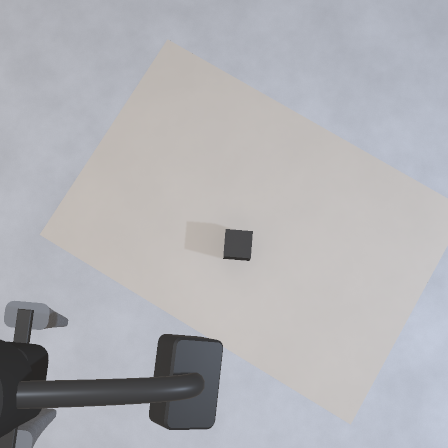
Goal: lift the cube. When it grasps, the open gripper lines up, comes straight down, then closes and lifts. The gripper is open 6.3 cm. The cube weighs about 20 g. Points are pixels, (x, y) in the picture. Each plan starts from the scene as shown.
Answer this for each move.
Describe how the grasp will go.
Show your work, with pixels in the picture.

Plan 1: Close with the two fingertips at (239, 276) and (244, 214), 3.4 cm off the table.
Way in: clear.
Between the pads: nothing. They close 0.7 cm short of it.
Answer: The fingers miss it, and close on air.

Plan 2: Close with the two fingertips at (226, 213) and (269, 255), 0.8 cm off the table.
Way in: clear.
The fingers overlap it by 2.0 cm from their tips.
They meet a corner or a slope.
That's too steep for friction to hold.
Answer: It slips out as the fingers close.

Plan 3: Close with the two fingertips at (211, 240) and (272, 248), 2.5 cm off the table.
Way in: clear.
The fingers overlap it by 0.3 cm from their tips.
Width at the pads: 2.7 cm
Once gripped, the pads press on it head-on.
Weight: about 20 g
Center of mass: (237, 245), 0.0 cm horizontally from the middle of where it's gripped
The pads can hold that.
Answer: It's held firmly, and lifts cleanly.

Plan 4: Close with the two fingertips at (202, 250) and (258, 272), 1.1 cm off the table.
Way in: clear.
The fingers overlap it by 1.7 cm from their tips.
They meet a corner or a slope.
That's too steep for friction to hold.
Answer: It slips out as the fingers close.

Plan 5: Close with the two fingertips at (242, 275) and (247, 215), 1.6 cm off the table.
Way in: clear.
The fingers overlap it by 1.1 cm from their tips.
Width at the pads: 2.7 cm
Once gripped, the pads press on it head-on.
Weight: about 20 g
Center of mass: (237, 245), 0.7 cm horizontally from the middle of where it's gripped
The pads can hold that.
Answer: It's held firmly, and lifts cleanly.

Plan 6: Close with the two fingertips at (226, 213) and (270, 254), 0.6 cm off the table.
Way in: clear.
The fingers overlap it by 2.1 cm from their tips.
They meet a corner or a slope.
That's too steep for friction to hold.
Answer: It slips out as the fingers close.
